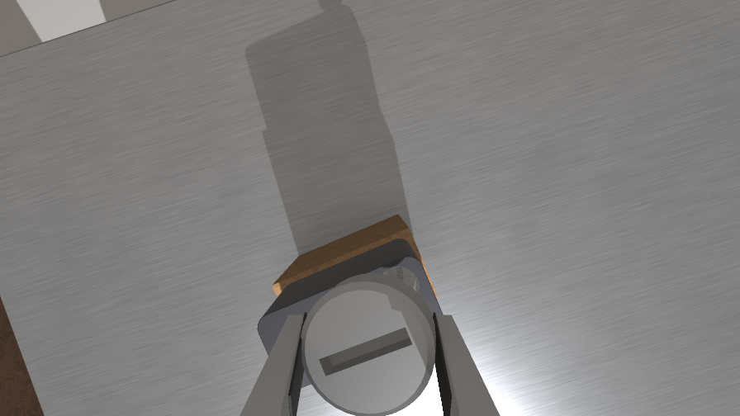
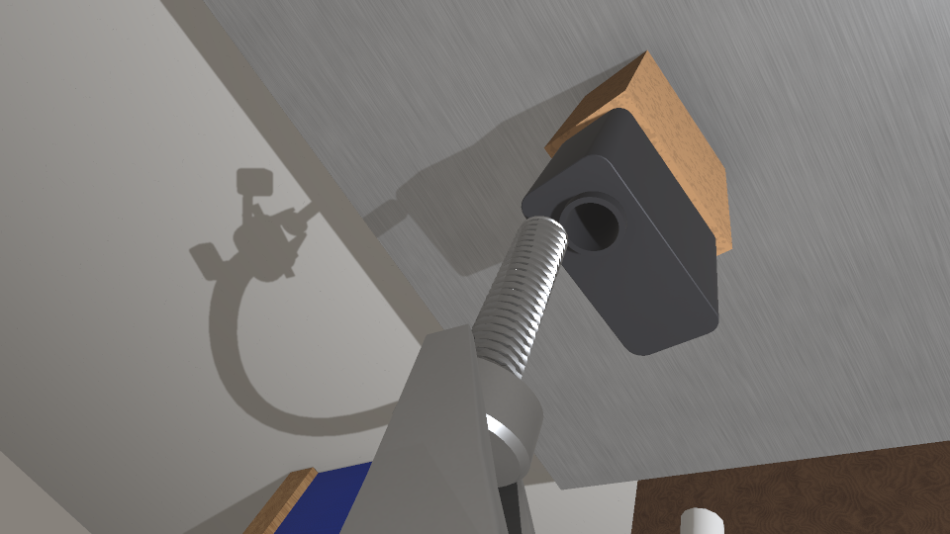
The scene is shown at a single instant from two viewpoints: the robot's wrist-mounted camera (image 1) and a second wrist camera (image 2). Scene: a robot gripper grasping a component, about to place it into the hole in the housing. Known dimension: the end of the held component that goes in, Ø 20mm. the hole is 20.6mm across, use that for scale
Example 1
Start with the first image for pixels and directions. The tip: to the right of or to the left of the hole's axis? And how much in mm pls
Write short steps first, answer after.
Tip at [399, 286], hole at [391, 315]
Gap along the axis ≈ 9.3 mm
Pushed straight in, it lands at [397, 282]
Its miss has a component of 6.4 px to the right
Scale that way ≈ 2.05 px/mm
Offset = 6.4 / 2.05 = 3.1 mm
So: 3.1 mm right

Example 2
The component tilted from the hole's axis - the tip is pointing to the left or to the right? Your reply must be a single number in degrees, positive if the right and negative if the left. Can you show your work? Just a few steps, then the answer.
Tip at [399, 286]
50 mm back along its center line: [385, 313]
If it were straight, that would be at [407, 318]
The difference has a component of 22.0 px to the left
At about 2.76 px/mm, that's 22.0 / 2.76 = 8.0 mm
Its back end leans asin(8.0 / 50) = 9° that way, so its tip points to the right
So: +9

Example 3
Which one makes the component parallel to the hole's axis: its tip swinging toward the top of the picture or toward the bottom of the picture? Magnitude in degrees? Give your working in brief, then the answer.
Tip at [399, 286]
50 mm back along its center line: [385, 313]
If it were straight, that would be at [407, 318]
The difference has a component of 4.8 px toward the top of the picture
At about 2.71 px/mm, that's 4.8 / 2.71 = 1.8 mm
Its back end leans asin(1.8 / 50) = 2° that way, so its tip points toward the bottom of the picture
So: 2° up

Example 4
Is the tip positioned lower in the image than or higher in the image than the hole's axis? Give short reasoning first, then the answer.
Tip at [399, 286], hole at [391, 315]
Gap along the axis ≈ 9.3 mm
Pushed straight in, it lands at [397, 282]
Its miss has a component of 32.9 px toward the top of the picture
Scale that way ≈ 2.02 px/mm
Offset = 32.9 / 2.02 = 16.3 mm
So: higher

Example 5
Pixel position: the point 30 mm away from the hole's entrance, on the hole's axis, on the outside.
[394, 335]

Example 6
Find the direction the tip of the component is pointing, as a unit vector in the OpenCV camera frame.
[0.16, -0.03, 0.99]

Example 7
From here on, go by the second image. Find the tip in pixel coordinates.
[543, 236]

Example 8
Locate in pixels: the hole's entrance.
[591, 227]

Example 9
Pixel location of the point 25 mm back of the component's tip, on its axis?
[526, 278]

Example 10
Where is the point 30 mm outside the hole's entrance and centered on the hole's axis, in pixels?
[576, 265]

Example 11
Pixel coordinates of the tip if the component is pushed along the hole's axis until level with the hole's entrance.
[549, 225]

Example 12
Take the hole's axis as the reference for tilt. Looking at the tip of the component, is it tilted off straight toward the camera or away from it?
Toward

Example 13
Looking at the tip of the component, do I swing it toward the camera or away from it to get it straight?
Away
